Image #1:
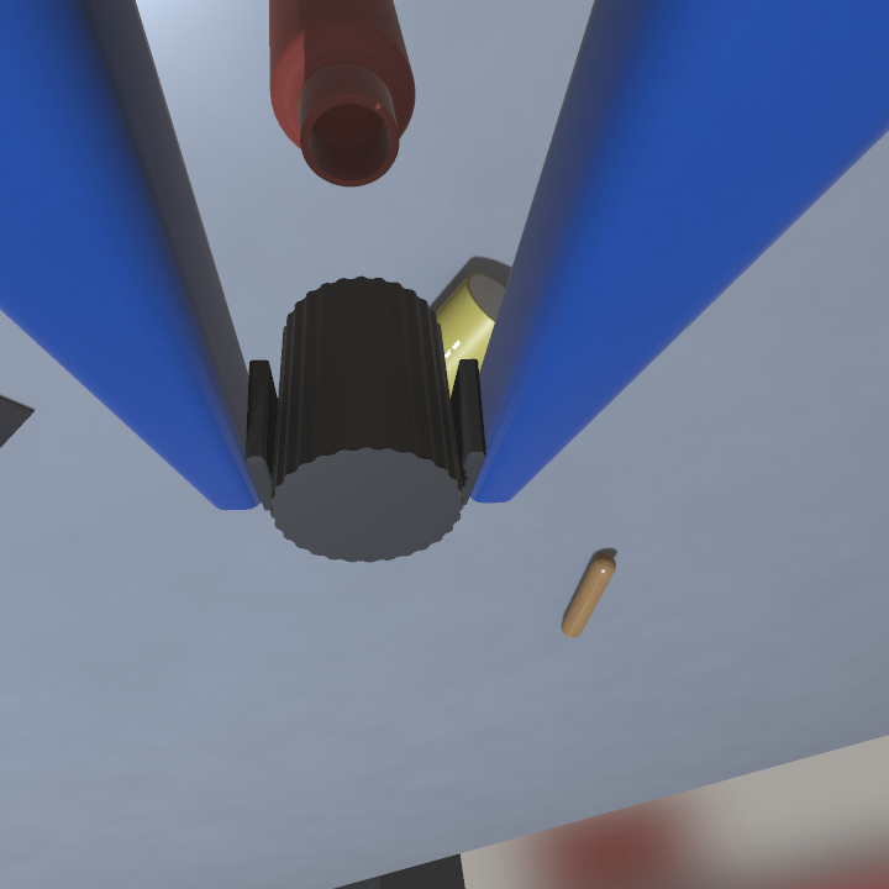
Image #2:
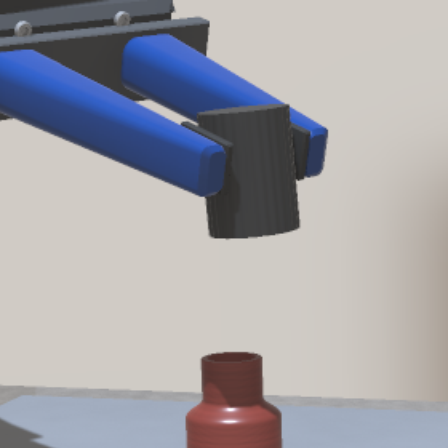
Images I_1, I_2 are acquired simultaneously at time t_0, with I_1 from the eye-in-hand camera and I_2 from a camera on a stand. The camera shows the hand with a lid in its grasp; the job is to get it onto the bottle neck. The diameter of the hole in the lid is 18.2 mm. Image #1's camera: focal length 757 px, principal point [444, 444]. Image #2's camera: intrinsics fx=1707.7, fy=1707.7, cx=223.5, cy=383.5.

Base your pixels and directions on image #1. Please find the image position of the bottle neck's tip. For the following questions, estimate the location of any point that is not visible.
[350, 143]
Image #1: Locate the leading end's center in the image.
[363, 341]
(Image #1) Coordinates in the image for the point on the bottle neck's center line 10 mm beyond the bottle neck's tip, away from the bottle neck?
[355, 176]
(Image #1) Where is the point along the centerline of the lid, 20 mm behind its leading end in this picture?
[366, 441]
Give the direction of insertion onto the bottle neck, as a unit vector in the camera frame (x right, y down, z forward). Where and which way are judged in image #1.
[-0.15, -0.77, 0.62]
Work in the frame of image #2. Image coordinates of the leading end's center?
[254, 231]
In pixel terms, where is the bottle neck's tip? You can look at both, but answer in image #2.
[231, 357]
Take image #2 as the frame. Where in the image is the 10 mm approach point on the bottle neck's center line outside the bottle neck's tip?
[230, 320]
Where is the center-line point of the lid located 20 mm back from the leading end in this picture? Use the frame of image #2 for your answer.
[247, 153]
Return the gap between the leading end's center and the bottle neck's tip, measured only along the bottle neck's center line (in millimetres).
34.7 mm
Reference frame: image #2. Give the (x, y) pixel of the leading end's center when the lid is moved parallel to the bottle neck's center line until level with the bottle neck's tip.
[258, 363]
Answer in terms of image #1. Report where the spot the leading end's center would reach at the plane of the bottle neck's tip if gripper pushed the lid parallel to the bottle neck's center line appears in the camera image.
[347, 208]
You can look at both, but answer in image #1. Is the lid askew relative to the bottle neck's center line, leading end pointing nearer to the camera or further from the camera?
Further
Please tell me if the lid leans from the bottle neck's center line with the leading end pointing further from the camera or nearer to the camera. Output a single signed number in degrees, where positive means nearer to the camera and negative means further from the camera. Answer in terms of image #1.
-2
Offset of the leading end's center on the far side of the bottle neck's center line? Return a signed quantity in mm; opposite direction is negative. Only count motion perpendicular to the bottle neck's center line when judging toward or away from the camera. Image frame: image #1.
+12.1
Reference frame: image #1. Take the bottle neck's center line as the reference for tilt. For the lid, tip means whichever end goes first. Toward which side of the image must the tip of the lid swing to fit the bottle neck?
Left
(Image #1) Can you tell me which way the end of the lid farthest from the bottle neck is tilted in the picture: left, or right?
Left
